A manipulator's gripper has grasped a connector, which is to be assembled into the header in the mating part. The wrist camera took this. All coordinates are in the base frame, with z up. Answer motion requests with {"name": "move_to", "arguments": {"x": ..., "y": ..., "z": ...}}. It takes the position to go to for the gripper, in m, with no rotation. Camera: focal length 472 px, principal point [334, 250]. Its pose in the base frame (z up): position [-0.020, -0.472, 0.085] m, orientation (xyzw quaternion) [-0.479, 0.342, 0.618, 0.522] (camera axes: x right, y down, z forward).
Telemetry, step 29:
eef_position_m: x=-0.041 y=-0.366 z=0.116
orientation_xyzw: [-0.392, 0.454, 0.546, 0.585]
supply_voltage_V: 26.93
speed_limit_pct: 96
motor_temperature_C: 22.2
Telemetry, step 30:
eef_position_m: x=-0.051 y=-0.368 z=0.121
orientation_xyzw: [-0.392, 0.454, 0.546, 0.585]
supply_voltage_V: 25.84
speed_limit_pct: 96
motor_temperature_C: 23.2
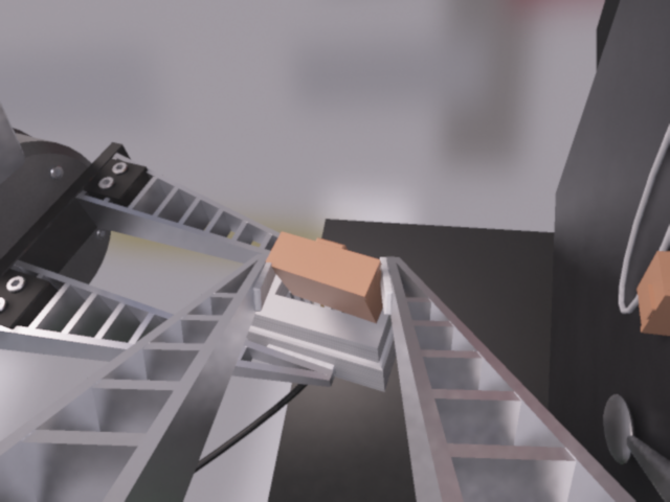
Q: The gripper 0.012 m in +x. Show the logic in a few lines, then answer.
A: Now at x=-0.051 y=-0.368 z=0.121
Move by x=0.012 y=0.000 z=0.000
x: -0.051 + 0.012 = -0.039
y: -0.368 + 0.000 = -0.368
z: 0.121 + 0.000 = 0.121
Answer: {"name": "move_to", "arguments": {"x": -0.039, "y": -0.368, "z": 0.121}}
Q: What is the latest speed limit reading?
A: 96%
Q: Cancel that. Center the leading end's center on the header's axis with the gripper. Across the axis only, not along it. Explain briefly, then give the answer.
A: Now at x=-0.051 y=-0.368 z=0.121
Move by x=0.002 y=0.001 z=0.006
x: -0.051 + 0.002 = -0.049
y: -0.368 + 0.001 = -0.367
z: 0.121 + 0.006 = 0.127
Answer: {"name": "move_to", "arguments": {"x": -0.049, "y": -0.367, "z": 0.127}}
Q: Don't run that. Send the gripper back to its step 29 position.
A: {"name": "move_to", "arguments": {"x": -0.041, "y": -0.366, "z": 0.116}}
